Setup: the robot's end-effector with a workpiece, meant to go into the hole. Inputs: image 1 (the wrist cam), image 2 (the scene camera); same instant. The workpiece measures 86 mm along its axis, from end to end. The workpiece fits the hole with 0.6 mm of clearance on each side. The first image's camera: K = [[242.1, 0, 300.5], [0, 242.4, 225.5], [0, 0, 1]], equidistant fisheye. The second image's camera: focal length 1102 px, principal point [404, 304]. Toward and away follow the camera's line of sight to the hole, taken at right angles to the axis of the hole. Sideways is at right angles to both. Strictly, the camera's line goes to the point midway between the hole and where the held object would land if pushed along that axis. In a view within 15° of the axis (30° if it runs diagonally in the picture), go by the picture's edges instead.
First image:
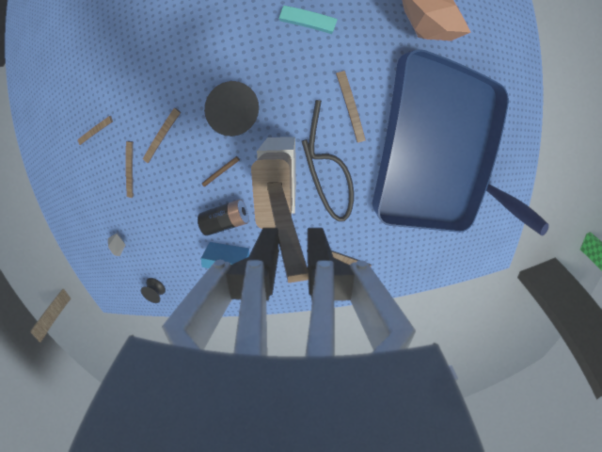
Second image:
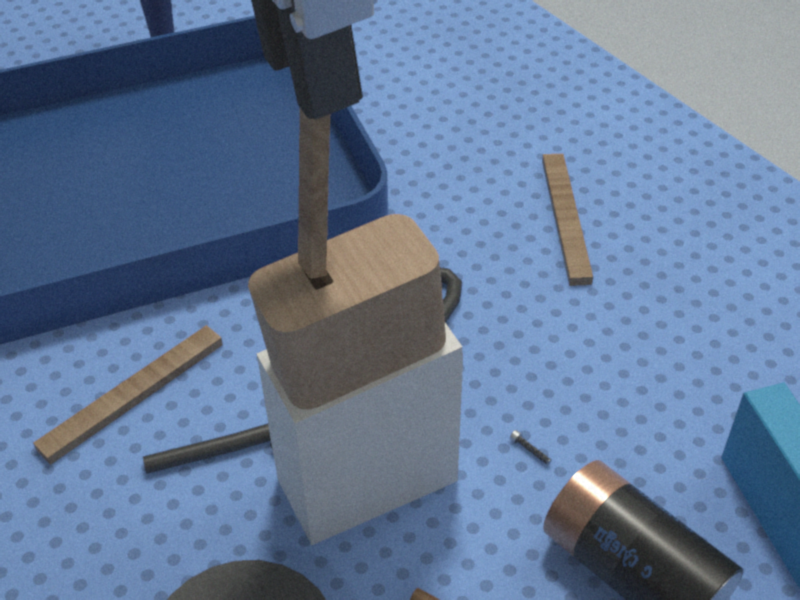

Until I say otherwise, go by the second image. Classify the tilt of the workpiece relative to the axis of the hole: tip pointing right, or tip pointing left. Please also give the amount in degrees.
12 degrees left
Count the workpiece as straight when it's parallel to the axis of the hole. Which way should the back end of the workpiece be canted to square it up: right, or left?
It should be canted left.
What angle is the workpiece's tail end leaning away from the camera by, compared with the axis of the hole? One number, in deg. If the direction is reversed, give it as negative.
16
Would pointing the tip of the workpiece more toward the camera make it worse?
Yes
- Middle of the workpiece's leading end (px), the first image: [274, 185]
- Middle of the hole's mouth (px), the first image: [274, 186]
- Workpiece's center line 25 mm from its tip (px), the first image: [279, 205]
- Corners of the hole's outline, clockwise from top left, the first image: [266, 182], [282, 182], [282, 190], [267, 190]
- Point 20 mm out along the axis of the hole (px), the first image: [271, 194]
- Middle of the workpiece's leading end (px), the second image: [312, 268]
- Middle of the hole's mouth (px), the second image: [317, 274]
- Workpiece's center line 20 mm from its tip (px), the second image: [313, 209]
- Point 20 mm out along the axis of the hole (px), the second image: [307, 228]
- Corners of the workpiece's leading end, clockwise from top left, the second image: [297, 262], [313, 259], [326, 275], [310, 278]
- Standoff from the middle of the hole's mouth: 3 mm
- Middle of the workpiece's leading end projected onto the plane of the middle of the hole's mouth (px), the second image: [313, 275]
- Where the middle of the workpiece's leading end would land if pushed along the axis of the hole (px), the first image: [274, 184]
